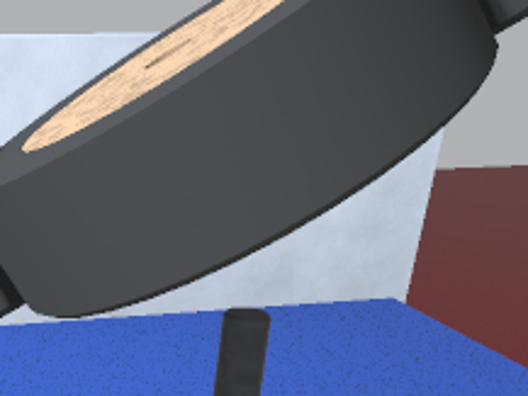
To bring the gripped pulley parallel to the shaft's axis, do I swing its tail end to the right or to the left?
Right
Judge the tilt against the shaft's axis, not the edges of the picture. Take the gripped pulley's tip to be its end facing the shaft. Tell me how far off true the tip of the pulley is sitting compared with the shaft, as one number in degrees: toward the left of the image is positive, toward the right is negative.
-34°
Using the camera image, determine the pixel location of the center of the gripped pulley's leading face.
(239, 180)
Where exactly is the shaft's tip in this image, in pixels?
(247, 312)
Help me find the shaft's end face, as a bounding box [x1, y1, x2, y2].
[223, 306, 271, 319]
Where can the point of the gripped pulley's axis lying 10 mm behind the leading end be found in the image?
(191, 96)
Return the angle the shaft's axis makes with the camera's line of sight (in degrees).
75
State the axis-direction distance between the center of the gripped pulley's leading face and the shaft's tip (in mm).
13.9
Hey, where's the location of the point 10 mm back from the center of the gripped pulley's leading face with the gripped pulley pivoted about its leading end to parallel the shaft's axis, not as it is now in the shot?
(251, 79)
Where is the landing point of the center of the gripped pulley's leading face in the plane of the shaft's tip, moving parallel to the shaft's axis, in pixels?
(223, 311)
